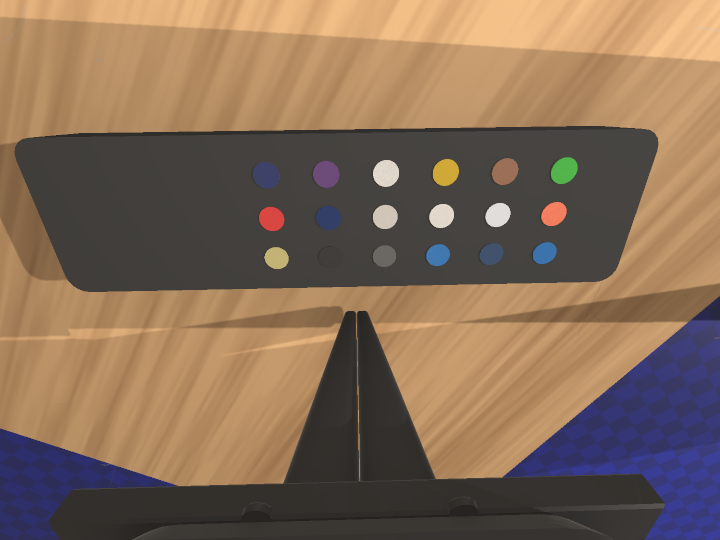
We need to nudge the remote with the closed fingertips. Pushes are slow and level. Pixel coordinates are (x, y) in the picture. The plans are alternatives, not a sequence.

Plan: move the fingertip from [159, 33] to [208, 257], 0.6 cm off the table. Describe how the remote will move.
It slides, and turns counterclockwise by about 25° (seen from above).

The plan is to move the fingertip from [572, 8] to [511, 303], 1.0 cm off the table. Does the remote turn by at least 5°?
Yes.

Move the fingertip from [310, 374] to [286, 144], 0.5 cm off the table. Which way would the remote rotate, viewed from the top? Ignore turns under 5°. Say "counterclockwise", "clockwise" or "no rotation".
clockwise

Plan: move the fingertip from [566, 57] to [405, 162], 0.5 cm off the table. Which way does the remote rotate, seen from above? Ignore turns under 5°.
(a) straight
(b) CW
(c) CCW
b

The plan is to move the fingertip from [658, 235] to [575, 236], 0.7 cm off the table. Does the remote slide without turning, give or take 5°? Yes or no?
Yes
